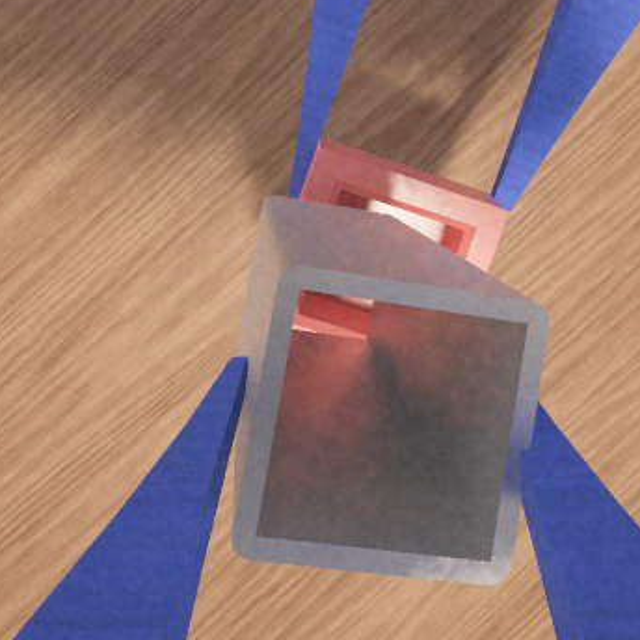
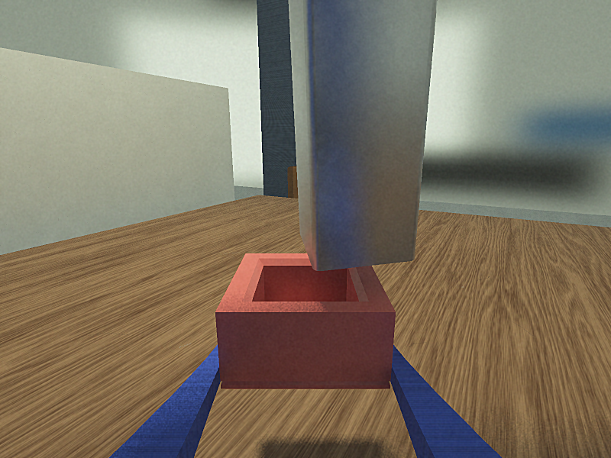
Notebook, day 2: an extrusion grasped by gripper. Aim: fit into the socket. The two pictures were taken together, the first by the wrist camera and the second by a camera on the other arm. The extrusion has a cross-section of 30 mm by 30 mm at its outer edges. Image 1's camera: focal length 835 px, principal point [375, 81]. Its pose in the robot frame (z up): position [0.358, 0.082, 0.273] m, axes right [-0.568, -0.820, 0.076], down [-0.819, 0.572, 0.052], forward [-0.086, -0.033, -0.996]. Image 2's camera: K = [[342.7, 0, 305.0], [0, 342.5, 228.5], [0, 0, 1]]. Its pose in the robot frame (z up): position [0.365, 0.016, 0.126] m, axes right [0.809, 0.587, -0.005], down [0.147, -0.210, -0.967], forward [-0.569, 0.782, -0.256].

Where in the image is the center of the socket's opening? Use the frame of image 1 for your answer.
[382, 274]
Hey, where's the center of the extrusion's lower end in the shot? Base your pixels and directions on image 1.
[320, 273]
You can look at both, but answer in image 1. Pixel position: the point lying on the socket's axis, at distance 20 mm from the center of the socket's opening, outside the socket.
[390, 301]
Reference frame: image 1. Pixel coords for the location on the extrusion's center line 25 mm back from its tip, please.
[331, 295]
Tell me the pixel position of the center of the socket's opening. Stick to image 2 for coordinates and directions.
[305, 276]
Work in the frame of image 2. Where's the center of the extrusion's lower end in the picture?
[351, 244]
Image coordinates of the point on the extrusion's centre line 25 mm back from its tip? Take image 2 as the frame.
[352, 166]
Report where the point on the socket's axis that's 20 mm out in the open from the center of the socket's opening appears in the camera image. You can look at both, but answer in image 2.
[305, 216]
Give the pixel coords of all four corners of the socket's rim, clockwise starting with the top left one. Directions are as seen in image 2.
[263, 260], [347, 260], [360, 298], [250, 298]
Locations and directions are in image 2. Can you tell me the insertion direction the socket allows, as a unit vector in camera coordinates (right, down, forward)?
[0.00, 0.97, 0.26]
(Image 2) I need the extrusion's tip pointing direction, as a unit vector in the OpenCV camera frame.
[0.04, 0.93, 0.37]
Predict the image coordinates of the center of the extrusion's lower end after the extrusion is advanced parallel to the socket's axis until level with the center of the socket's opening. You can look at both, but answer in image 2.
[350, 275]
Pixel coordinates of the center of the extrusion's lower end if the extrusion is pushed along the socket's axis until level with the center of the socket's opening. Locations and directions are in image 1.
[319, 260]
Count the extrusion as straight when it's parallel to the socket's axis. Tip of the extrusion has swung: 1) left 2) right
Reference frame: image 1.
1
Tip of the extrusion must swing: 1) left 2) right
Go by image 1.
2
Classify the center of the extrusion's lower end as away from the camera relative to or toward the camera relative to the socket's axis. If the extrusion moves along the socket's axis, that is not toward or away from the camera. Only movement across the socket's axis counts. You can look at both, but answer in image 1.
Toward
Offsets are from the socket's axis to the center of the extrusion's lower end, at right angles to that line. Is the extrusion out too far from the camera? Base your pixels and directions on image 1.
No
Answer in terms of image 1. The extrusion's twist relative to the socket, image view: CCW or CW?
CCW
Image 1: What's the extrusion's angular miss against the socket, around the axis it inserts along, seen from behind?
9 degrees counterclockwise
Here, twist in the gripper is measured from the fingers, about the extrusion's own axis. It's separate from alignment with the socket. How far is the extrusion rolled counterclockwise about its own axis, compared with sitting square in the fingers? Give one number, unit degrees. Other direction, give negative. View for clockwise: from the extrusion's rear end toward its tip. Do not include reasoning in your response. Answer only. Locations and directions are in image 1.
-11
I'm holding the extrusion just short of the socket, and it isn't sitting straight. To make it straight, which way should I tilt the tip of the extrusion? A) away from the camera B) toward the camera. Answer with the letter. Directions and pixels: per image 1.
B
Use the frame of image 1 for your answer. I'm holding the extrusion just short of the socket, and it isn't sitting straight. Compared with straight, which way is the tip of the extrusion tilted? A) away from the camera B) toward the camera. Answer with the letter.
A
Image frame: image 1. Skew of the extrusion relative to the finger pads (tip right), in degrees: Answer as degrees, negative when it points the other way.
-8
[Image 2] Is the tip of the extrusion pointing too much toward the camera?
No
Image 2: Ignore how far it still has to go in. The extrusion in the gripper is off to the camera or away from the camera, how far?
Away from the camera, 2.5 mm.
